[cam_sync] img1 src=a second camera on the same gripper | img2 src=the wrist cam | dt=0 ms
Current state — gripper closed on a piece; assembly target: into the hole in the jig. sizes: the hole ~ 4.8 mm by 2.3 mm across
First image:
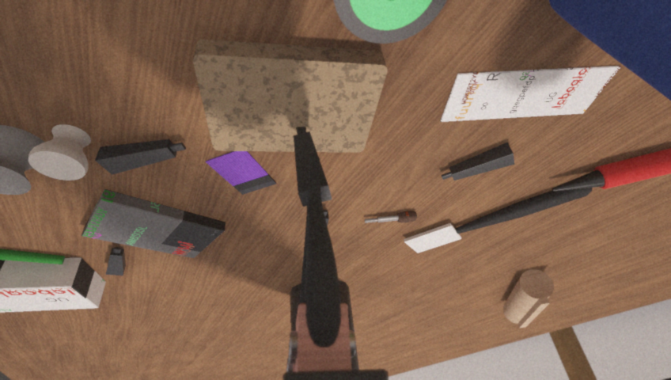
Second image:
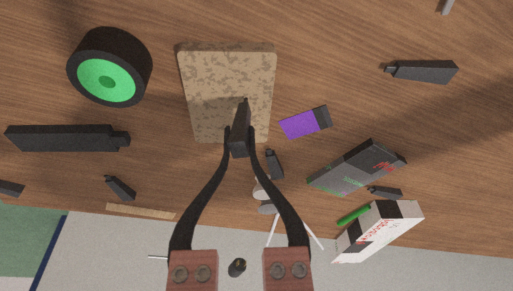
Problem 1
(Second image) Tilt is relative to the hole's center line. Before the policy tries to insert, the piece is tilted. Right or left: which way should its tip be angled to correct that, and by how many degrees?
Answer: Left, 6 degrees

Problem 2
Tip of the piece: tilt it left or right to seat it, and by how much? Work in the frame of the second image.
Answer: Left by 6°

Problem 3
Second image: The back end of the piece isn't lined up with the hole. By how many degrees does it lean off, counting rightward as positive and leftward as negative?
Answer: -6°

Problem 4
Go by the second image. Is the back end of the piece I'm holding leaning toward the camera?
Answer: Yes.

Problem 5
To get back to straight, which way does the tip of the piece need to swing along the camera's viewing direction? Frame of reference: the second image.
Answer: Toward the camera
